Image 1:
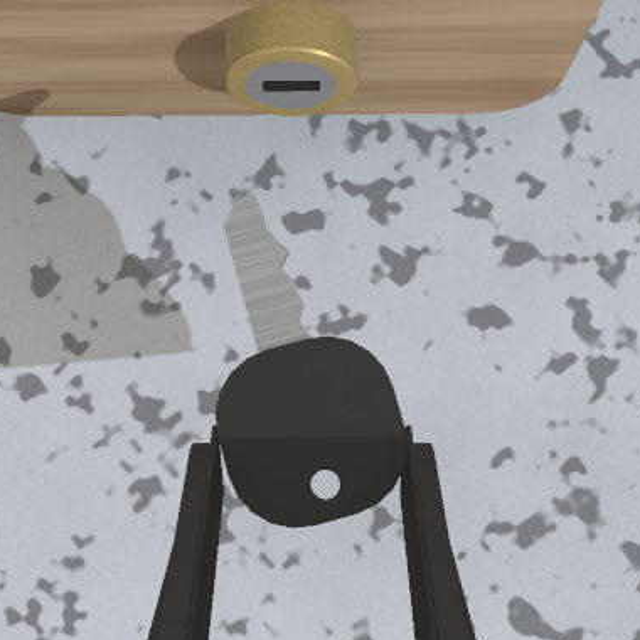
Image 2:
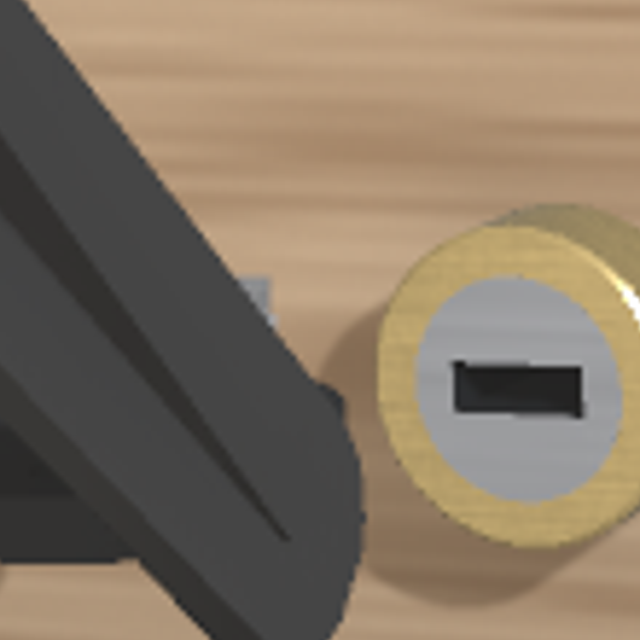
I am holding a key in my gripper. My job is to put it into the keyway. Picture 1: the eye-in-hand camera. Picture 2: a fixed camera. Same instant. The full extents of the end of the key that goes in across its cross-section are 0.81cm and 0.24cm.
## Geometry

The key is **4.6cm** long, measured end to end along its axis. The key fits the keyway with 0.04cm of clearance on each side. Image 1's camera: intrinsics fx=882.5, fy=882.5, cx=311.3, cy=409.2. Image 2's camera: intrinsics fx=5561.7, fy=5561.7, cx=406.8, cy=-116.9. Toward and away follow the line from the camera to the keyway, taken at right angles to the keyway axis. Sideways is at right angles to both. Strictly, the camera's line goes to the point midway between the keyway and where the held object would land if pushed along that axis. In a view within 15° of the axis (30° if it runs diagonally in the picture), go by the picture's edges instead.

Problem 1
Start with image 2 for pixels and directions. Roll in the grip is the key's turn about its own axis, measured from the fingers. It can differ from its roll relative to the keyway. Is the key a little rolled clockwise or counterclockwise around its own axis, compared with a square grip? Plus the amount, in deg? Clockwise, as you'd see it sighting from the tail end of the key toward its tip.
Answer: Clockwise, 1 degree
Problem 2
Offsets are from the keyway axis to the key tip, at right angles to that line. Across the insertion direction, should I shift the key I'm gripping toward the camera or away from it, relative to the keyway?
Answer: I should shift it toward the camera.
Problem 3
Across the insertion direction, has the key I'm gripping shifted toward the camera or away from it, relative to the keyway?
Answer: It has shifted away from the camera.
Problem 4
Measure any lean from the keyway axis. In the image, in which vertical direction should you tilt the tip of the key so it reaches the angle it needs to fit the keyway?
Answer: Down
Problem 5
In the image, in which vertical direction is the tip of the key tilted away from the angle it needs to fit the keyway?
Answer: Up
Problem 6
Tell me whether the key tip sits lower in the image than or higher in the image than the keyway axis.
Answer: Higher
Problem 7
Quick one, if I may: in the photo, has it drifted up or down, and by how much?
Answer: Up, 11.6 mm
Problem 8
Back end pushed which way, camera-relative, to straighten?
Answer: Away from the camera.
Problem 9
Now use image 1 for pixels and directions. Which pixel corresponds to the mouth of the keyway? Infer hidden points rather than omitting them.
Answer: [291, 86]
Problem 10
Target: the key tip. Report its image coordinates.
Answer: [246, 199]
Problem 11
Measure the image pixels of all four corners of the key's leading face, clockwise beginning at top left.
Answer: [237, 198], [254, 194], [255, 200], [238, 204]
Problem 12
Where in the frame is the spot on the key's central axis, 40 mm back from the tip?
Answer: [324, 478]
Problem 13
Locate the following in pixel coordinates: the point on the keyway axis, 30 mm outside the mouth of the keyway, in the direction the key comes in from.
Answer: [290, 274]
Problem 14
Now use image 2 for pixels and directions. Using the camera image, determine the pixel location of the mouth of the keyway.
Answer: [517, 389]
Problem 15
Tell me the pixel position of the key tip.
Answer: [249, 296]
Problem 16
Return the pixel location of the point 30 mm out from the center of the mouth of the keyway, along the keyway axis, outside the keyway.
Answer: [285, 503]
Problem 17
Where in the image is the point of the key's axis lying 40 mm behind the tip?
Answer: [73, 497]
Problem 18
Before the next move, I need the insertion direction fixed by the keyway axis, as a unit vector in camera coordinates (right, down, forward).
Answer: [0.46, -0.13, 0.88]
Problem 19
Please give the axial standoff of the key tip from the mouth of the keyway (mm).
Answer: 22.5 mm
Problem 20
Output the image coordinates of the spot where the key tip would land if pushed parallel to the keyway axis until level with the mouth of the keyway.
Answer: [425, 223]
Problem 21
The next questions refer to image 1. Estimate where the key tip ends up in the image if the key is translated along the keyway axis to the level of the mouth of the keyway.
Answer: [248, 49]
